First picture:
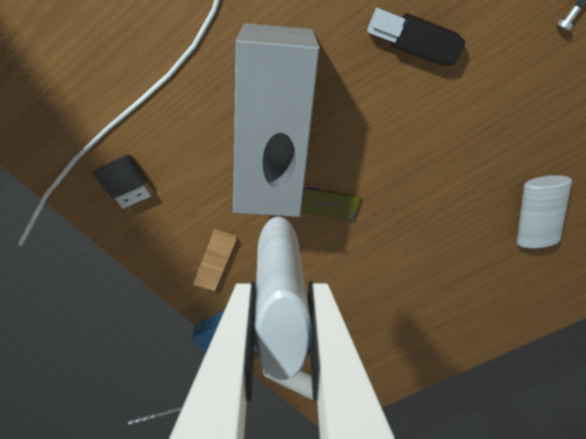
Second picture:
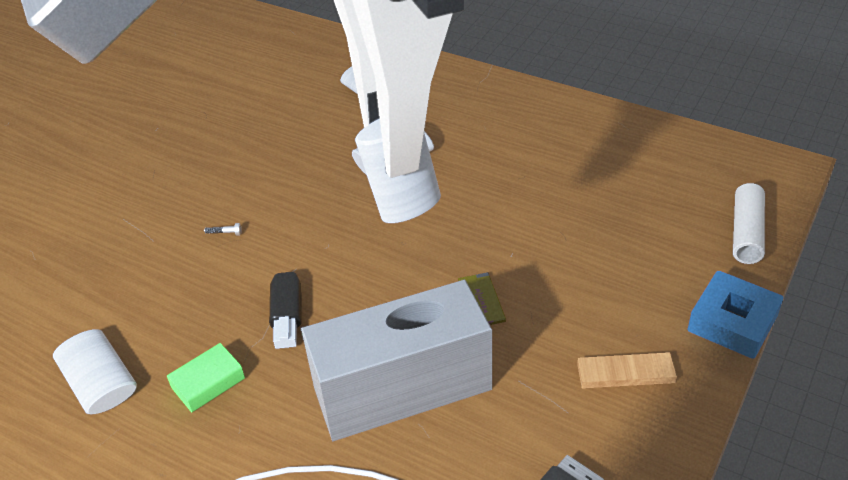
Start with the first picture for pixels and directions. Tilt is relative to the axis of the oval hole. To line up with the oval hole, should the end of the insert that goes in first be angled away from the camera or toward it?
toward
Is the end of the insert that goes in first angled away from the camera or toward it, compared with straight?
away
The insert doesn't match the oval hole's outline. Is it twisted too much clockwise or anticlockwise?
anticlockwise
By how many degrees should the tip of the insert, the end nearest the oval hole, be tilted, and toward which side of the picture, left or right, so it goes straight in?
1.6° to the right
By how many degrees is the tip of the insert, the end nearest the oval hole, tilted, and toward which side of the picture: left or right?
1.6° to the left
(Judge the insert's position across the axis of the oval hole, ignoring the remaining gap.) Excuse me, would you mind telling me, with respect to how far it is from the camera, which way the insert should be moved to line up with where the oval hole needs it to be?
Nearer the camera
